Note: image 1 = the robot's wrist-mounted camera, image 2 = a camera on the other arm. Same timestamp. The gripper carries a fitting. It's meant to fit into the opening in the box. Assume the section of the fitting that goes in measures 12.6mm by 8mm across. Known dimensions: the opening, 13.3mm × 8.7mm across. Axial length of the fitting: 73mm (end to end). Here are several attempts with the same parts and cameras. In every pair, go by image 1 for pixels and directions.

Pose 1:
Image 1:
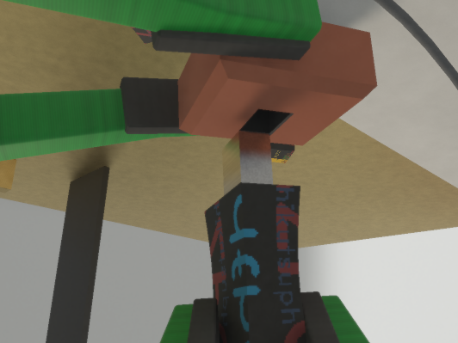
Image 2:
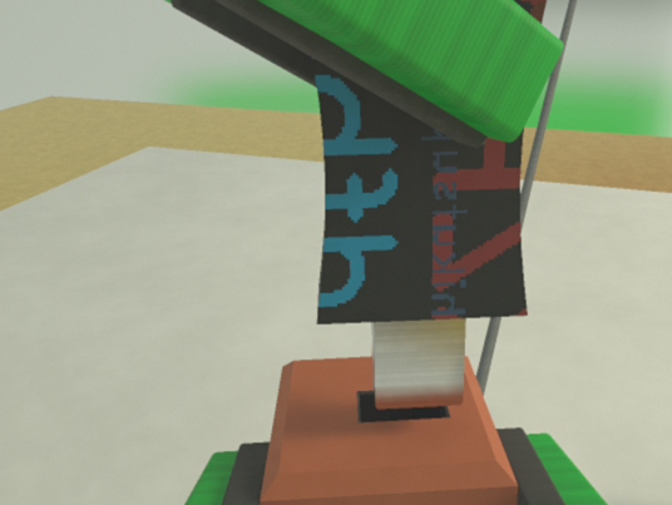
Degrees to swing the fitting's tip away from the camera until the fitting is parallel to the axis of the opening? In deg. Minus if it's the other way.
1
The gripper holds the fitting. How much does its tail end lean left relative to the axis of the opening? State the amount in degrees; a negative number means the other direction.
0
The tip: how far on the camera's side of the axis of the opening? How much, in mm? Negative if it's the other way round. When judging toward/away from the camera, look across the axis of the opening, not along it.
0.4
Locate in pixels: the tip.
(245, 141)
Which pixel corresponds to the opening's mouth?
(264, 123)

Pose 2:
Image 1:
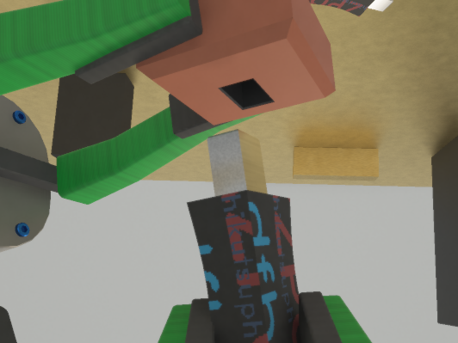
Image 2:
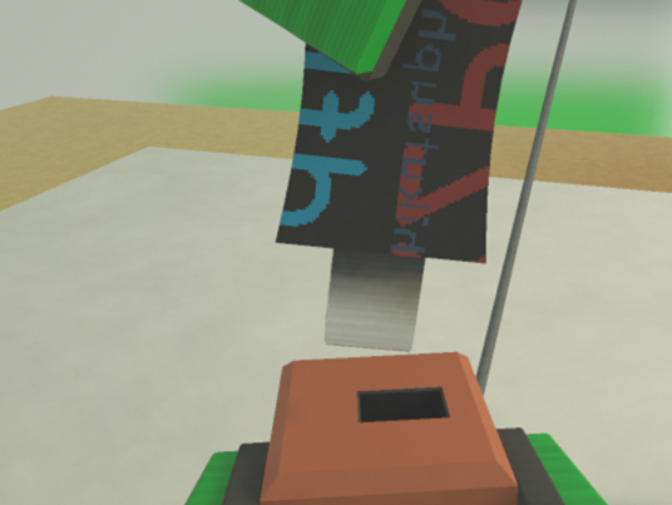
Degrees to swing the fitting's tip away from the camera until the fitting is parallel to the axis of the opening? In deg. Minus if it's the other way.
7
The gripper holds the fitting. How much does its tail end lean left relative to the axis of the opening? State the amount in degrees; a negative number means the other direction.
-5
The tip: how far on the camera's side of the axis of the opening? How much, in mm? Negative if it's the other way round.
3.9
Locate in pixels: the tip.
(234, 137)
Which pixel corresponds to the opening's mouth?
(247, 95)

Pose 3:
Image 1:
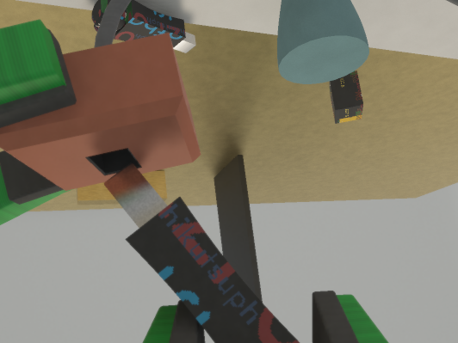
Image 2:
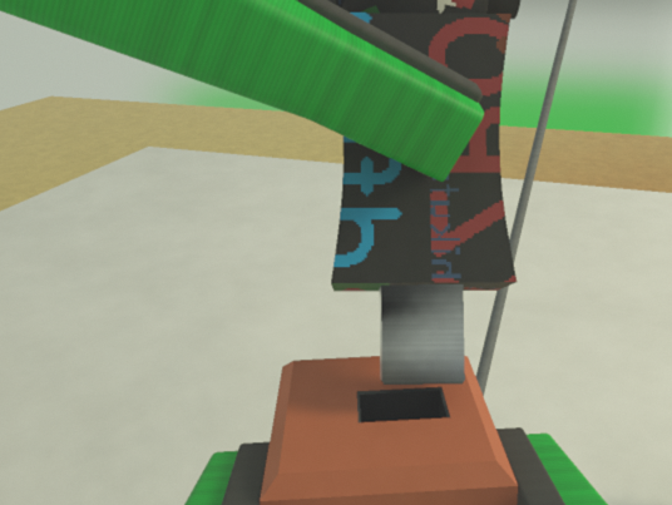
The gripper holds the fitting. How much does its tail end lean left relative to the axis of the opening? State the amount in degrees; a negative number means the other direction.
-26
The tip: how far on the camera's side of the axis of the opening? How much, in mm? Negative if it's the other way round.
-3.0
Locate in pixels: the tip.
(123, 179)
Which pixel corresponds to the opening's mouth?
(115, 162)

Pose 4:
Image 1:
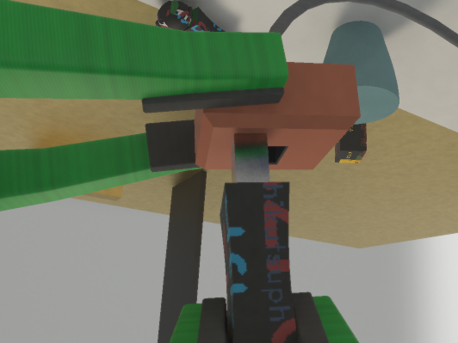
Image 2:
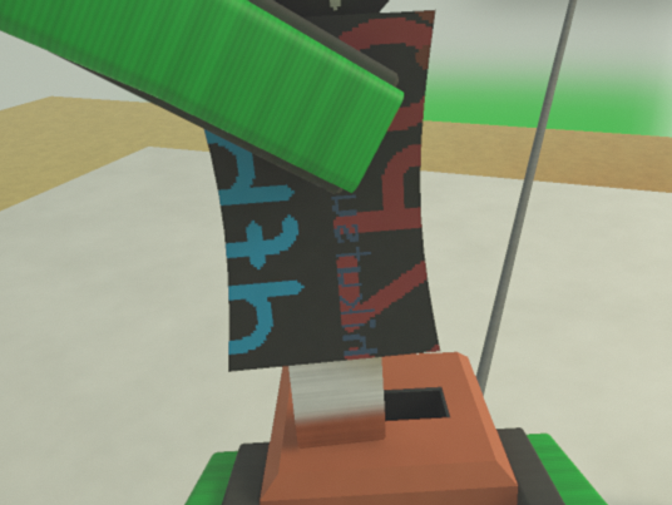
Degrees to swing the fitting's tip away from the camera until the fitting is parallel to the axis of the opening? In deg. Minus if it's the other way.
-1
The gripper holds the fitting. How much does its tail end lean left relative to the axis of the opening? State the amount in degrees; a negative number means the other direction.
0
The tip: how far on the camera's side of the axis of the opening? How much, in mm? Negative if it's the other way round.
10.8
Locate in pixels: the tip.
(247, 143)
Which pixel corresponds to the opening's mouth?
(265, 155)
